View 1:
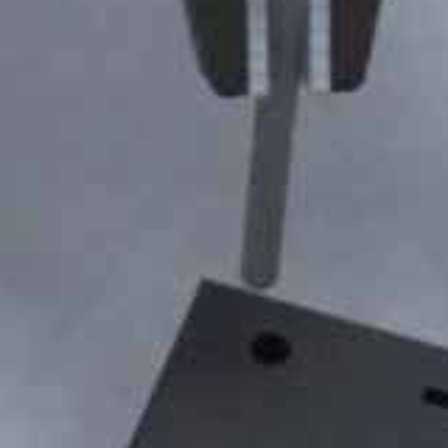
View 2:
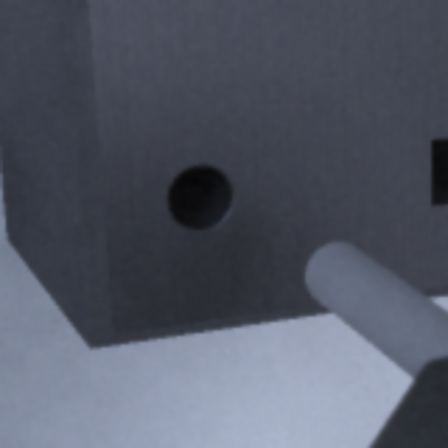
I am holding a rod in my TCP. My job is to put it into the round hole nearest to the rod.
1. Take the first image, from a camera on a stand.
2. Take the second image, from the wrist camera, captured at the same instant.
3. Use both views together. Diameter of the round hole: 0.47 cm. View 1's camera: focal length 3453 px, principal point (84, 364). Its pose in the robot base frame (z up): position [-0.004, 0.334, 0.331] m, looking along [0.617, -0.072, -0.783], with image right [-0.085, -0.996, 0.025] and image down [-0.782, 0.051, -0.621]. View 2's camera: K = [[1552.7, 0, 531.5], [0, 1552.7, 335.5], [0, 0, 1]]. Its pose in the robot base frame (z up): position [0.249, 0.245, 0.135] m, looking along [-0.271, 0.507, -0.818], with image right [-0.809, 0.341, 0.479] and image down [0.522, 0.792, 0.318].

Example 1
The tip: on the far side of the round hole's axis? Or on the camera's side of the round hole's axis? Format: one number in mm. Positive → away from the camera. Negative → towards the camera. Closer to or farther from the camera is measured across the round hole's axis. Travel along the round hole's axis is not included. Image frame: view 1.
-3.3
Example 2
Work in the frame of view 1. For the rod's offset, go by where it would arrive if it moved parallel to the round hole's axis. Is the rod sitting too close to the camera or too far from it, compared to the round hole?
Too close
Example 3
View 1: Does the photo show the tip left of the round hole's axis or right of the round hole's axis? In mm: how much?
Left, 2.0 mm
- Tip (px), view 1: (259, 275)
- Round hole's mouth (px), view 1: (270, 348)
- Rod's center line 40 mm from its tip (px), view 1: (285, 14)
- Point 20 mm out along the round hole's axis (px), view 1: (282, 231)
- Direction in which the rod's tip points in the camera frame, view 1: [-0.02, 0.62, 0.78]
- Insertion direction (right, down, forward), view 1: [-0.02, 0.62, 0.78]
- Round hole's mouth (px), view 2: (201, 198)
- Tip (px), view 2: (336, 273)
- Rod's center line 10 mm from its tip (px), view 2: (400, 322)
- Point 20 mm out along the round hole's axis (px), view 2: (302, 279)
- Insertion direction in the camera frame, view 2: [-0.48, -0.32, 0.82]
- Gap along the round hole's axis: 16.3 mm
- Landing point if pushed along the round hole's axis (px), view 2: (251, 209)
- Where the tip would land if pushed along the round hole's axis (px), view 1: (249, 369)
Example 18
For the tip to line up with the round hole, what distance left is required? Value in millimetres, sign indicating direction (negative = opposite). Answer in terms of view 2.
3.6
